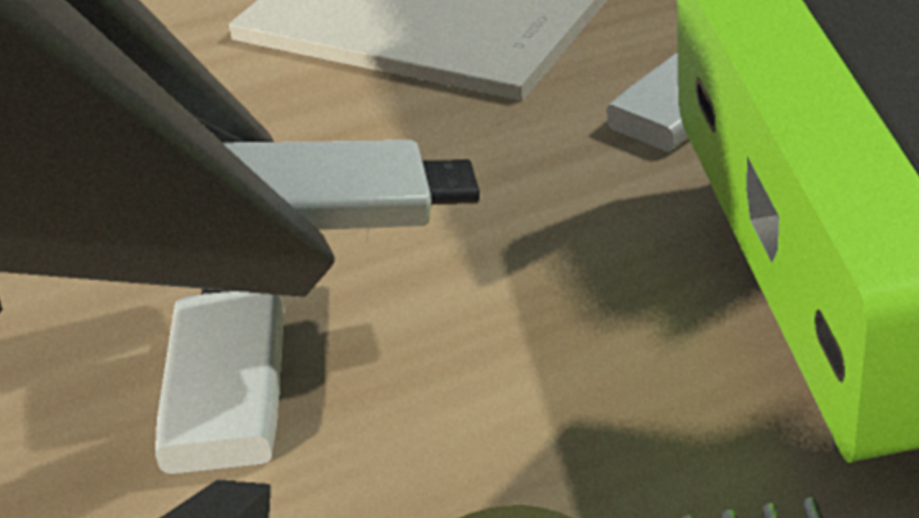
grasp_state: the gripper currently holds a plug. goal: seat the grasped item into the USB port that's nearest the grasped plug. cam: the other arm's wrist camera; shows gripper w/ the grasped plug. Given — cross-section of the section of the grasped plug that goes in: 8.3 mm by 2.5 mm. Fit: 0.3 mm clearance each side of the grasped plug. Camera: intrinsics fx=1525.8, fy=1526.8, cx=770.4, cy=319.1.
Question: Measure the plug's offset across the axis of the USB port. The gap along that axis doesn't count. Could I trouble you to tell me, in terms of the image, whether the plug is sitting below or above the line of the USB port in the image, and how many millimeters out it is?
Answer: Below, 5.9 mm
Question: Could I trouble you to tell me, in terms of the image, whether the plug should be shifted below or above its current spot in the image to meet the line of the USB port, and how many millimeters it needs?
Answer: Above, 5.9 mm
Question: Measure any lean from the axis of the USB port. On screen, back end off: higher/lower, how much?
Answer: Higher, 7°
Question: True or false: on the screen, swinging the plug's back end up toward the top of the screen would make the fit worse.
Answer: True
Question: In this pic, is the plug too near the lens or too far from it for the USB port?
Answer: Too near
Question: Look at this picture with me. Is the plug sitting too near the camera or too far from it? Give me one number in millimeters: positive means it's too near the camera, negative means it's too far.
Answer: +3.2 mm
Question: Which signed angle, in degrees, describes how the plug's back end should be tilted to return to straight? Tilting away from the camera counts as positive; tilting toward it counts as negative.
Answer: +6°
